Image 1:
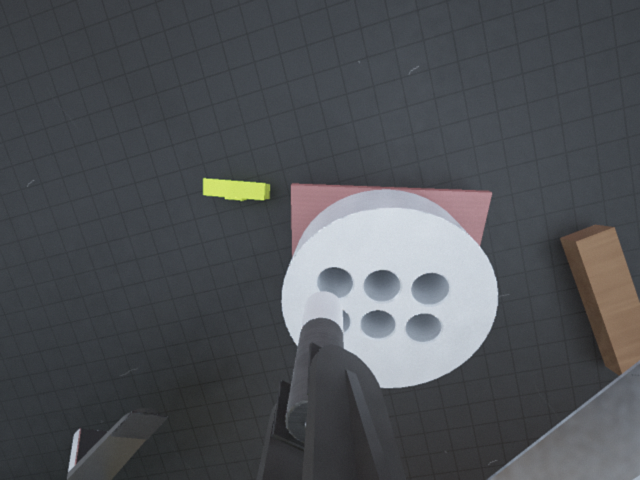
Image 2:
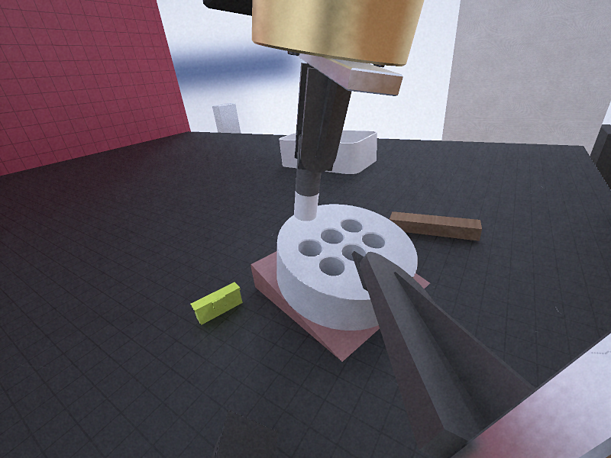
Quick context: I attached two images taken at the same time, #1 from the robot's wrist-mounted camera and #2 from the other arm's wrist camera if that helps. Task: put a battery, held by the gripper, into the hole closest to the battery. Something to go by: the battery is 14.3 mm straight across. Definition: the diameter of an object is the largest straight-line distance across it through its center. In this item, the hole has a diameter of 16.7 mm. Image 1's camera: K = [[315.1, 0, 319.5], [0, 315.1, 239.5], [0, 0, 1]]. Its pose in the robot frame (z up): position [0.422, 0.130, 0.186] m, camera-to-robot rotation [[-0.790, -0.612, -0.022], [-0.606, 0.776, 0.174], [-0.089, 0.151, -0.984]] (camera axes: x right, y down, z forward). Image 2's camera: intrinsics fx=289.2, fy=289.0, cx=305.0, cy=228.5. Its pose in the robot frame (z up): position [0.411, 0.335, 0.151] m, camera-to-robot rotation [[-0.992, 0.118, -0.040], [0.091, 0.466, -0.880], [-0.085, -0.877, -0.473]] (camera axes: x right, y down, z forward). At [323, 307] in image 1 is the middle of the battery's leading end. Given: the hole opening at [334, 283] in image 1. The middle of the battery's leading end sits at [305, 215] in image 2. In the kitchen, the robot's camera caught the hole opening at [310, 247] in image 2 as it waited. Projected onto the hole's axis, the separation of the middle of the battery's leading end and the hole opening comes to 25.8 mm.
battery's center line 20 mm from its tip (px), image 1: [321, 341]
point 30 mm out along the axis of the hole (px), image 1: [330, 325]
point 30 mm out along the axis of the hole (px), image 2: [314, 211]
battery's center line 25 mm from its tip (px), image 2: [308, 179]
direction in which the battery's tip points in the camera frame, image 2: [-0.07, 0.82, 0.57]
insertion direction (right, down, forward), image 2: [-0.07, 0.78, 0.62]
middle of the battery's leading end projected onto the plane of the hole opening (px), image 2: [302, 245]
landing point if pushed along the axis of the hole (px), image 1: [328, 274]

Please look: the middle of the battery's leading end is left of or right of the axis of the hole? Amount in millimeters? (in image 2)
left, 5.4 mm

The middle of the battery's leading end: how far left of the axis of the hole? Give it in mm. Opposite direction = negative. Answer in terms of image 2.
5.4

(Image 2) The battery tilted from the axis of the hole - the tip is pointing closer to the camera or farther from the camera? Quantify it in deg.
closer, 4.2°

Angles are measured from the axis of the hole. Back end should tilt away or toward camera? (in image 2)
toward

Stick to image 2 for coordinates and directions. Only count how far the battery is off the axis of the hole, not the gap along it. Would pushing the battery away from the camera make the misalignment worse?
Yes

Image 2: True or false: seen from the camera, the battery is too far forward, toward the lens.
False
